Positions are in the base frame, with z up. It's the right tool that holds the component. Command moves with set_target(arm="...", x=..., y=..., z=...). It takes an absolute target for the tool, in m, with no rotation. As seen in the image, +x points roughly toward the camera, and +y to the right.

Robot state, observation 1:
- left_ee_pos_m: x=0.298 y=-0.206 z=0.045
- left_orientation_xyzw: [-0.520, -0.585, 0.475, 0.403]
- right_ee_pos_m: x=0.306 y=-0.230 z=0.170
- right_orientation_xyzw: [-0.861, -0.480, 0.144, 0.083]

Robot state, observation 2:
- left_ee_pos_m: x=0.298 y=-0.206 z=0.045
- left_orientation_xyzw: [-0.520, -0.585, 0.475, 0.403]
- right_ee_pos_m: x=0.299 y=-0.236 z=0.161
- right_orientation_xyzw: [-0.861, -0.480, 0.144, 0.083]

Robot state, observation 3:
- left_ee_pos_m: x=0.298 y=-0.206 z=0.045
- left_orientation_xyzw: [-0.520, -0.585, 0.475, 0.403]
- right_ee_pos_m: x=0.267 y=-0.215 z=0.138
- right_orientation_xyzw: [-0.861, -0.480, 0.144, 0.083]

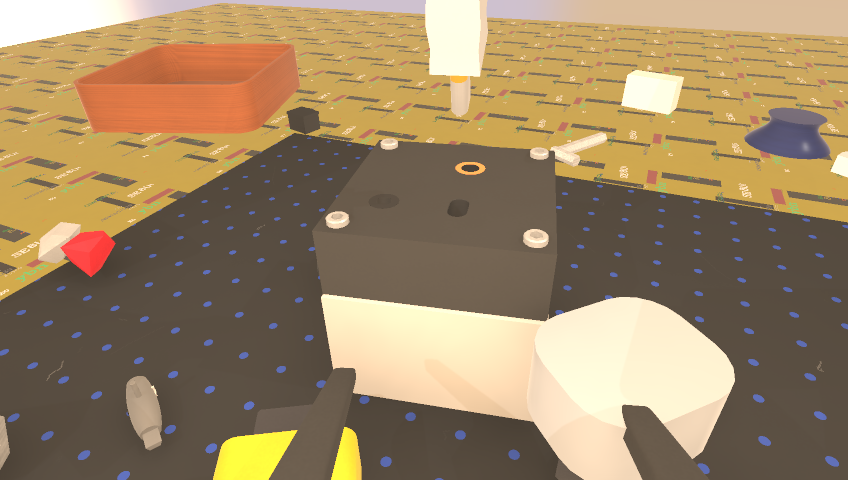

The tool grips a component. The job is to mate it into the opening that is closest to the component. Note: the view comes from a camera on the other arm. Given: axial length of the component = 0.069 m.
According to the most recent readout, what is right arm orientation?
[-0.861, -0.480, 0.144, 0.083]
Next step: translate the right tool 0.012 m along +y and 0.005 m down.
set_target(arm="right", x=0.267, y=-0.203, z=0.133)
